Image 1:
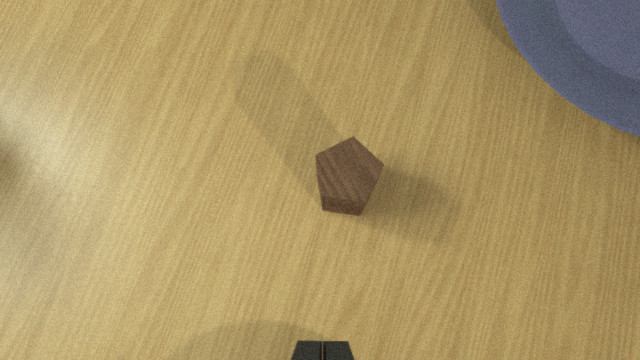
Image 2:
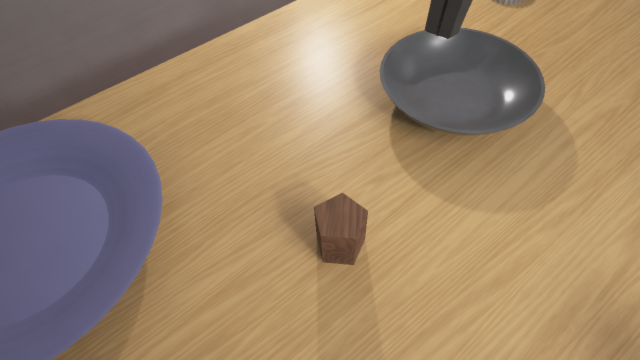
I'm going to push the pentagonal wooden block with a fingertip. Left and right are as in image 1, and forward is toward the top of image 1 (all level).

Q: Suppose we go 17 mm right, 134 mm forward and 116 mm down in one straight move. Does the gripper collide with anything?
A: Yes.
